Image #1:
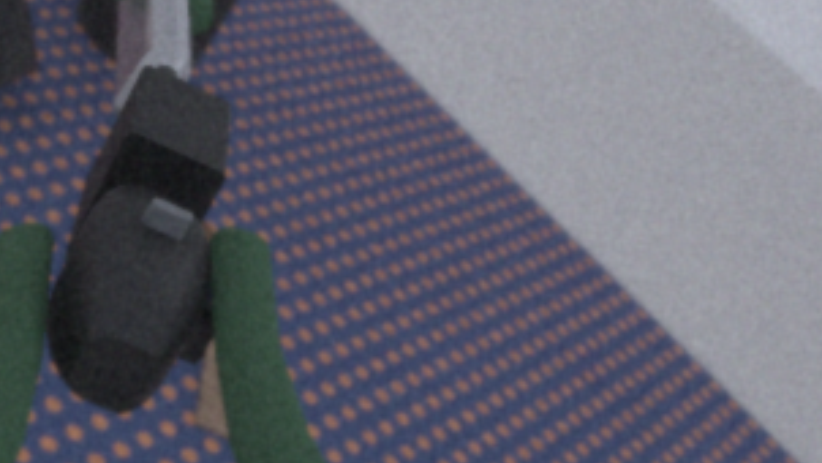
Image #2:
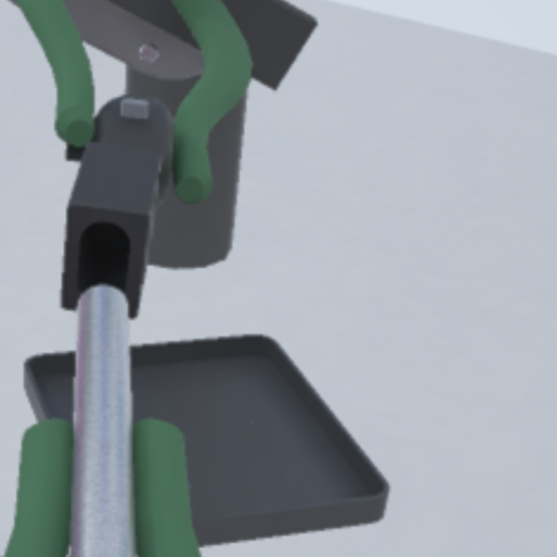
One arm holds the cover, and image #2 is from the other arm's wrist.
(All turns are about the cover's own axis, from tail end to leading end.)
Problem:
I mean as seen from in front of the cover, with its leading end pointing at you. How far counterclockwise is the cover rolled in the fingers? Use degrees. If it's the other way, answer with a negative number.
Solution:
23
